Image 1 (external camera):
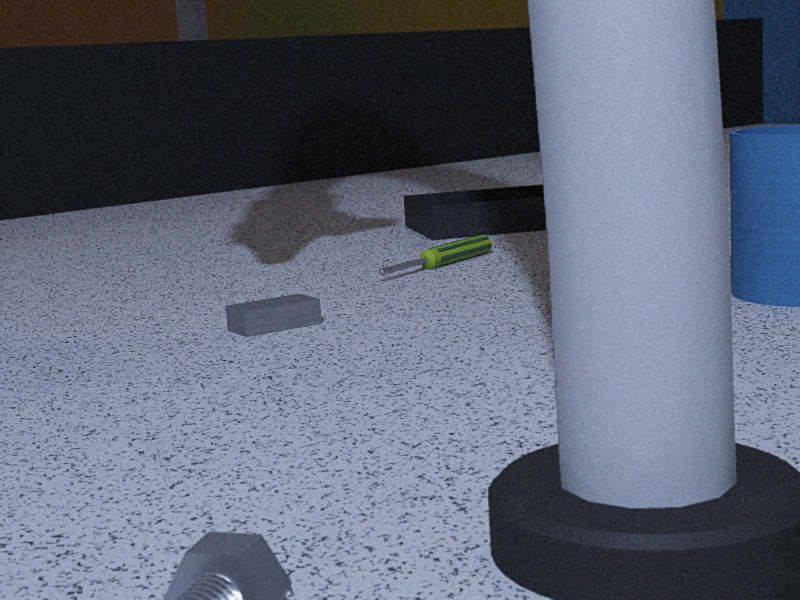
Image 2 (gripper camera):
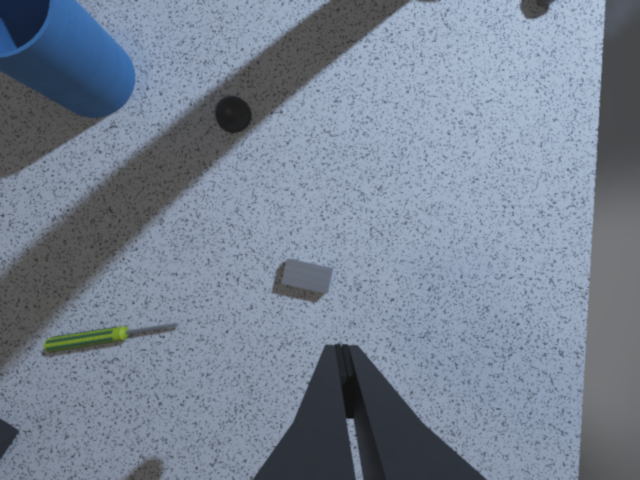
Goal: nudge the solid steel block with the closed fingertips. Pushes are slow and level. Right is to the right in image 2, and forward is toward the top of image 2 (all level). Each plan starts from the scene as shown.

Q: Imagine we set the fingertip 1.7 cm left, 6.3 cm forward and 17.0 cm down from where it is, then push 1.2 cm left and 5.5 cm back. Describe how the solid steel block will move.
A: It slides, and turns counterclockwise by about 45° (seen from above).

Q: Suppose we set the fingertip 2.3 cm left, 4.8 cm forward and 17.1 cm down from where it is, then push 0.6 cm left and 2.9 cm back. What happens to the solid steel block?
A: It slides, and turns counterclockwise by about 40° (seen from above).

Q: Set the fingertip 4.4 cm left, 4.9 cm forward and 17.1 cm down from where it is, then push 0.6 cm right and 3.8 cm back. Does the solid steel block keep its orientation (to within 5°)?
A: No.

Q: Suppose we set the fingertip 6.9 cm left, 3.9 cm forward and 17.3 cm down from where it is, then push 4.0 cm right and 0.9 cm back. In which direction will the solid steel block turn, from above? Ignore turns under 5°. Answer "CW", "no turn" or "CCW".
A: CW

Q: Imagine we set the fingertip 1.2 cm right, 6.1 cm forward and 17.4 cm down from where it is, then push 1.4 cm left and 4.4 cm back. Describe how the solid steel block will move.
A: It slides, and turns clockwise by about 35° (seen from above).

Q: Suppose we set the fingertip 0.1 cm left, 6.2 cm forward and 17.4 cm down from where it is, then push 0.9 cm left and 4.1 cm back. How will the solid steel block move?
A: It slides, and turns clockwise by about 15° (seen from above).

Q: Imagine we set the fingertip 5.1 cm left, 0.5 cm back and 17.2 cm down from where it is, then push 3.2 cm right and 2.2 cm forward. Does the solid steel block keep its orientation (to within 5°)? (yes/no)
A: no

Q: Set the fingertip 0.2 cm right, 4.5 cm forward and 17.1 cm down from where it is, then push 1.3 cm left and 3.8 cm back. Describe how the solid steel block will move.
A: It slides, and turns clockwise by about 55° (seen from above).
